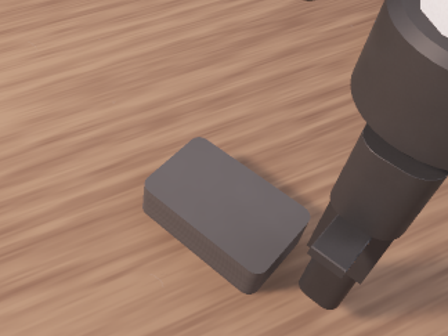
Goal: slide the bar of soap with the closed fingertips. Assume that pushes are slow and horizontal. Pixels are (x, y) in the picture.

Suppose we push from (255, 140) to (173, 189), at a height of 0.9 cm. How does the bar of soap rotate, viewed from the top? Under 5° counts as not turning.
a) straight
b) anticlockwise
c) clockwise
b
